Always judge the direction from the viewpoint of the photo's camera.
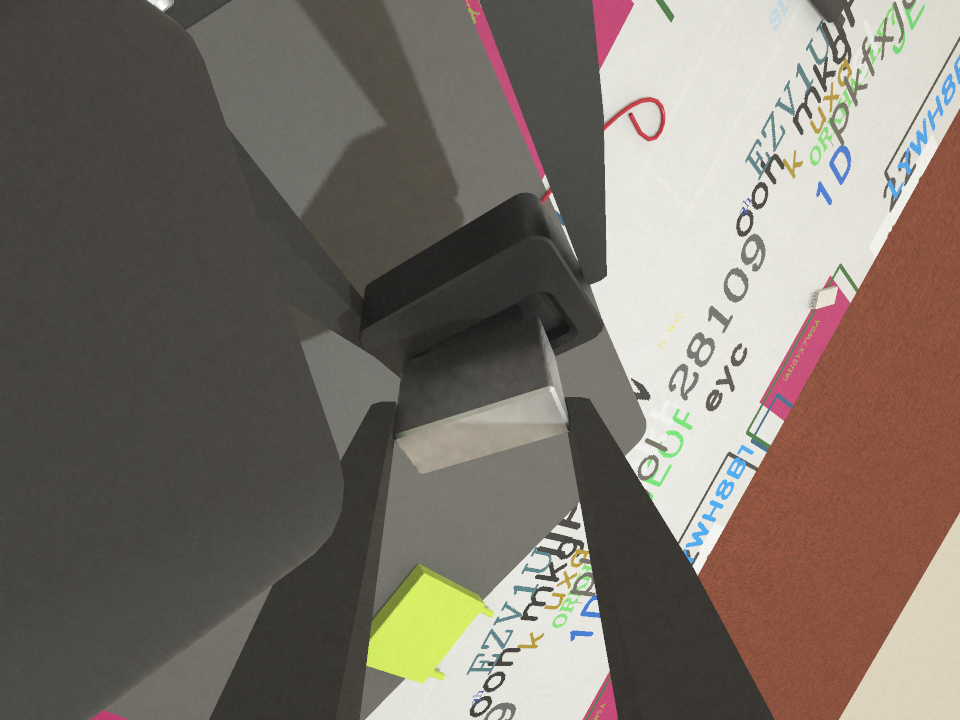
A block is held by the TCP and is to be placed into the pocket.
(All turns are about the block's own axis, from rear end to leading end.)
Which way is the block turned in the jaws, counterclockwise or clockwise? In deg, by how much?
Counterclockwise, 21.1 degrees
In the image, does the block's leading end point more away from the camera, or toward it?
Away
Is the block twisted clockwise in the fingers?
No
